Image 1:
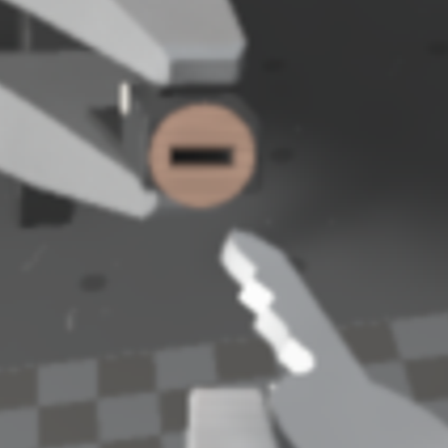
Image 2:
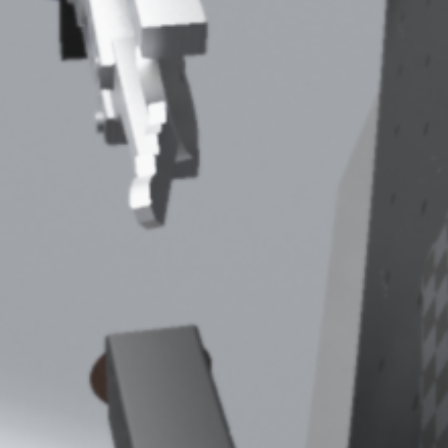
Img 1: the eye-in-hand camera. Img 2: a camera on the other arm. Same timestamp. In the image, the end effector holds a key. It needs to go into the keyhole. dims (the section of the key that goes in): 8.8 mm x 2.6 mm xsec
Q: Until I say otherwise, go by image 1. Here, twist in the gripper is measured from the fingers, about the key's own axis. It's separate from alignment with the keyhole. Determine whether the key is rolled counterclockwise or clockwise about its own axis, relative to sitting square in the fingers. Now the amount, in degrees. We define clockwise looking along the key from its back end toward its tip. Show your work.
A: Across its tip, its midline runs from (233, 250) to (242, 232)
Square in the fingers, that would run from (237, 250) to (238, 232)
So it's rolled about 21° clockwise
So: Clockwise, 21°
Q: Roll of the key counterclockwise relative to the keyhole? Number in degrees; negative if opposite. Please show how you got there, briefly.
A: Across its tip, its midline runs from (233, 250) to (242, 232)
Matched to the keyhole, that would run from (236, 250) to (239, 232)
So it's rolled about 18° clockwise
So: -18
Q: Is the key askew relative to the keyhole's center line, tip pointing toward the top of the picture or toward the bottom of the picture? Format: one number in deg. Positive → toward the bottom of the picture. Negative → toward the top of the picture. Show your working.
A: Tip at (238, 241)
30 mm back along its center line: (333, 391)
If it were straight, that would be at (289, 321)
The difference has a component of 76.0 px toward the bottom of the picture
At about 9.35 px/mm, that's 76.0 / 9.35 = 8.1 mm
Its back end leans asin(8.1 / 30) = 16° that way, so its tip points toward the top of the picture
So: -16
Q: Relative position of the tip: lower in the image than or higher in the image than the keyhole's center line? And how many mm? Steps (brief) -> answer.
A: Tip at (238, 241), keyhole at (202, 156)
Gap along the axis ≈ 30.0 mm
Pushed straight in, it lands at (202, 185)
Its miss has a component of 29.7 px toward the bottom of the picture
Scale that way ≈ 6.86 px/mm
Offset = 29.7 / 6.86 = 4.3 mm
So: Lower, 4.3 mm
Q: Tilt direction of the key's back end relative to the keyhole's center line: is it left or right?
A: Right
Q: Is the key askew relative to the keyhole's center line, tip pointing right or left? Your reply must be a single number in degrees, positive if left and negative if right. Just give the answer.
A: 10
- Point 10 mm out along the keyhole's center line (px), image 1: (212, 171)
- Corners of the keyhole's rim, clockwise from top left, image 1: (169, 144), (235, 144), (234, 167), (168, 167)
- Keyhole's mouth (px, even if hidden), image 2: (151, 374)
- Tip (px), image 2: (143, 213)
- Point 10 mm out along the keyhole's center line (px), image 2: (136, 316)
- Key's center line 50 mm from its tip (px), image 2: (173, 74)
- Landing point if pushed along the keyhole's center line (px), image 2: (186, 370)
